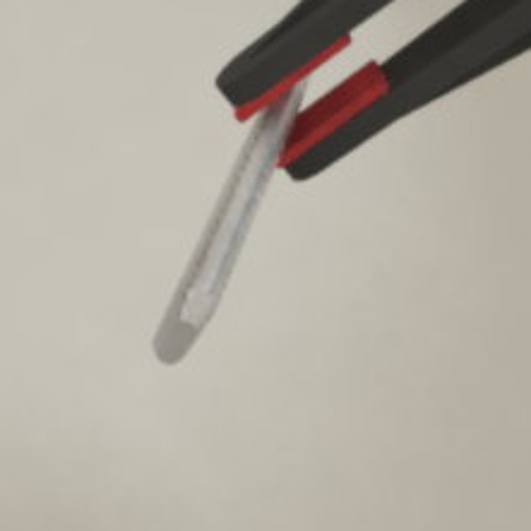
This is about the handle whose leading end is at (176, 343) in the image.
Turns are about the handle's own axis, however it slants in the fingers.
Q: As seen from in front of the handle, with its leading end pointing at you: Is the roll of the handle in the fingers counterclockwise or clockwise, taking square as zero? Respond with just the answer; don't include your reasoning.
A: Counterclockwise
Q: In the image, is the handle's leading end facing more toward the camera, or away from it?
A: Toward
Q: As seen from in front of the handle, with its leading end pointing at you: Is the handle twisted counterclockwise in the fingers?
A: Yes
